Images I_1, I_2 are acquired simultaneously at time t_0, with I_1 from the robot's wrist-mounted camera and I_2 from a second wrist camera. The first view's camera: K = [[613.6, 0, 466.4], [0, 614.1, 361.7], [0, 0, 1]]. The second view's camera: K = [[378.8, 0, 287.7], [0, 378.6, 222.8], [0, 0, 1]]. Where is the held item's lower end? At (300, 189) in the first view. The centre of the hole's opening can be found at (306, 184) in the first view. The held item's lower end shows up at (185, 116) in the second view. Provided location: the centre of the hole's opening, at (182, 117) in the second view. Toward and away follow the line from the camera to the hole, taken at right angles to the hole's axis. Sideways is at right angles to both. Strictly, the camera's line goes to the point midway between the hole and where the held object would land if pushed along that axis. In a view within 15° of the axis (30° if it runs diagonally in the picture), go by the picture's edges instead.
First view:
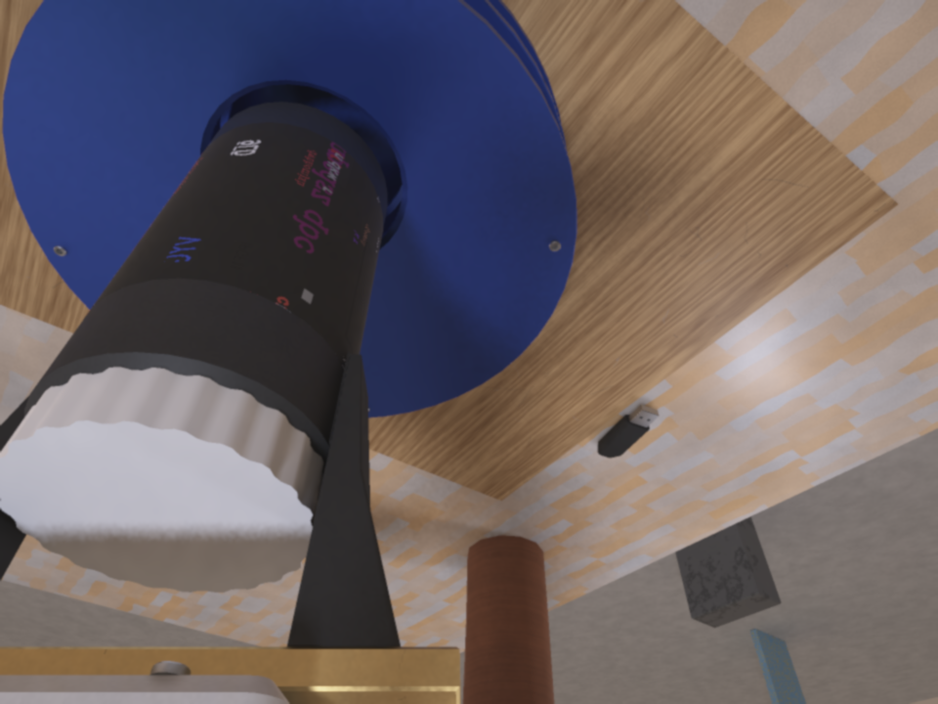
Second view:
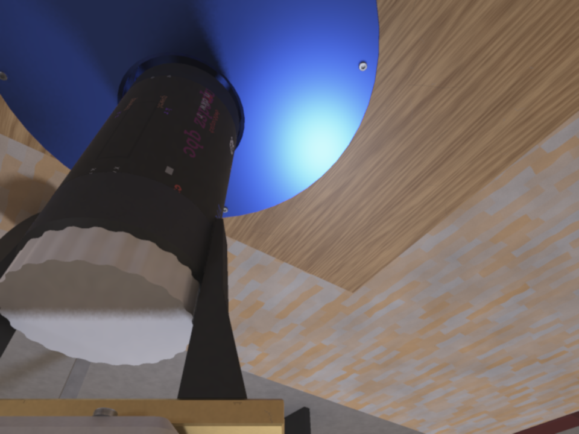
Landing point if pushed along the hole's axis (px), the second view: (185, 115)
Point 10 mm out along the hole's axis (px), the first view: (299, 200)
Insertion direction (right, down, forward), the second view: [-0.01, -0.66, 0.75]

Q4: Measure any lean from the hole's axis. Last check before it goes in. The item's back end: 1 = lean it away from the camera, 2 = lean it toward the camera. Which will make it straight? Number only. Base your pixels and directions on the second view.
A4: 2

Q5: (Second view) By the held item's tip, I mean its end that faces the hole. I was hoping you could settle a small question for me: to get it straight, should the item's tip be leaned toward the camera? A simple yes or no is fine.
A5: No
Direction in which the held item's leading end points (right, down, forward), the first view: [0.00, -0.68, 0.73]

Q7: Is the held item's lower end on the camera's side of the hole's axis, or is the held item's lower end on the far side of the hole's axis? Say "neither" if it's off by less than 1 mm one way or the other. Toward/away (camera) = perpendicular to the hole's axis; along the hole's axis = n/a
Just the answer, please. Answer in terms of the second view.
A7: Camera's side
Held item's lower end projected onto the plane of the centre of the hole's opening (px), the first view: (300, 187)
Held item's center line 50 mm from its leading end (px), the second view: (163, 169)
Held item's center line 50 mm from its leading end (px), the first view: (264, 274)
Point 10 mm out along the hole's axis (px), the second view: (178, 125)

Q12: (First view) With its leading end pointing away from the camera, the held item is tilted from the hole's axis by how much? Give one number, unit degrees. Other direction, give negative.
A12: 2
